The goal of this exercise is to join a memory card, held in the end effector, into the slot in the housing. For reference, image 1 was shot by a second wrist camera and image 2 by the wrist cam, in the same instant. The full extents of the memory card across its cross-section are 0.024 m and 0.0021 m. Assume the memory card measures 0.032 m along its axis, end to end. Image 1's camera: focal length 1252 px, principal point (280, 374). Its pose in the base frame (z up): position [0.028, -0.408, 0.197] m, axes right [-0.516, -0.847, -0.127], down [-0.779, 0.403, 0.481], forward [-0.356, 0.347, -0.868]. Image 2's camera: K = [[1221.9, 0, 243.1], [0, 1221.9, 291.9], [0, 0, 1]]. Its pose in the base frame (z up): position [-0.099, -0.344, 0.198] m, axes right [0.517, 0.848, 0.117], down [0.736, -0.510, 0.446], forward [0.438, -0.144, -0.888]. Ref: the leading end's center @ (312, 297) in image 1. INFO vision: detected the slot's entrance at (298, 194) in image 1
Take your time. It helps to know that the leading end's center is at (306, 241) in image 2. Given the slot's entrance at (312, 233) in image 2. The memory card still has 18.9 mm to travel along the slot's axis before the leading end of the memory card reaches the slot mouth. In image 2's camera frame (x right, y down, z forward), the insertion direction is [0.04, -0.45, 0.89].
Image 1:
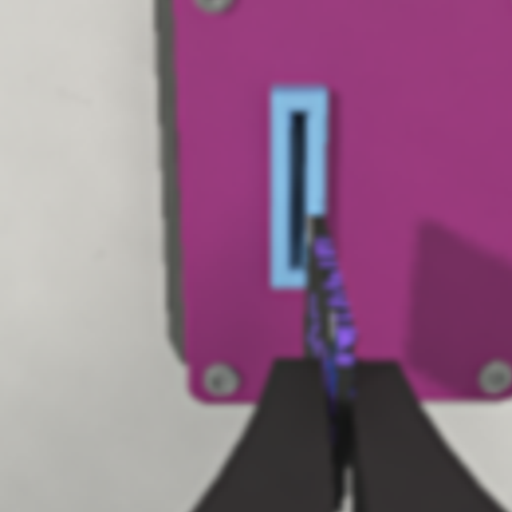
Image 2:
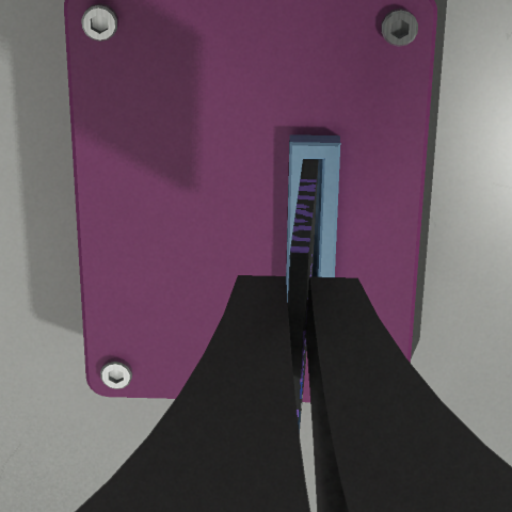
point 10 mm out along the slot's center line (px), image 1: (301, 221)
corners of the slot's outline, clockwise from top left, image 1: (290, 111), (308, 111), (305, 272), (289, 272)
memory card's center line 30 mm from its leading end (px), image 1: (339, 418)
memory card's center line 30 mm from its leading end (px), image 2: (295, 339)
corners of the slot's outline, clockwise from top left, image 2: (306, 159), (322, 159), (317, 303), (301, 303)
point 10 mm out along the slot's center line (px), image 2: (312, 261)
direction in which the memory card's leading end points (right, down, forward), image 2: [0.09, -0.42, 0.90]
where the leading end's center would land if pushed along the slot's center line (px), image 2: (305, 190)
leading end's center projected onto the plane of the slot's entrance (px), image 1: (305, 241)
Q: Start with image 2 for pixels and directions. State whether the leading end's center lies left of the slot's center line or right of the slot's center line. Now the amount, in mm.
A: left, 0.8 mm
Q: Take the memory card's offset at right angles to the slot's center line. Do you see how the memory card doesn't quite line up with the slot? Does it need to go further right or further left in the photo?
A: It needs to go further right.
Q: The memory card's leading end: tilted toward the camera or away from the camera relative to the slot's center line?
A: away
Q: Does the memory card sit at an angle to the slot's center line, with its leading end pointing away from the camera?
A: yes
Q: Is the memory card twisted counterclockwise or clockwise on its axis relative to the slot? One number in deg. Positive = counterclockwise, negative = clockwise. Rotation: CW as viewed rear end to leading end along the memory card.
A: -1
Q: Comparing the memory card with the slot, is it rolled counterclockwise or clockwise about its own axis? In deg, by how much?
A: clockwise, 1 degree
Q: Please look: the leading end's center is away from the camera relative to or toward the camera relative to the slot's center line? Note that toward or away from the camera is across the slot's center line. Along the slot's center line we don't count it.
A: toward
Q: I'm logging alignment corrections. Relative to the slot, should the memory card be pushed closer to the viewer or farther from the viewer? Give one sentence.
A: It should be pushed farther from the viewer.
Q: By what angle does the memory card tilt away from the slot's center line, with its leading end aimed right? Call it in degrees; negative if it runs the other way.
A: 3
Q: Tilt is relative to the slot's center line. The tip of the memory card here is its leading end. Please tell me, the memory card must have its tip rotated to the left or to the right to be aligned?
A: To the left.
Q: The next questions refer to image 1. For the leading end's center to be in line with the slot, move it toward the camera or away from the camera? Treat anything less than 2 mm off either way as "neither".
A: toward
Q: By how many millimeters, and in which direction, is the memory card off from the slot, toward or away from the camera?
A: 7.3 mm away from the camera
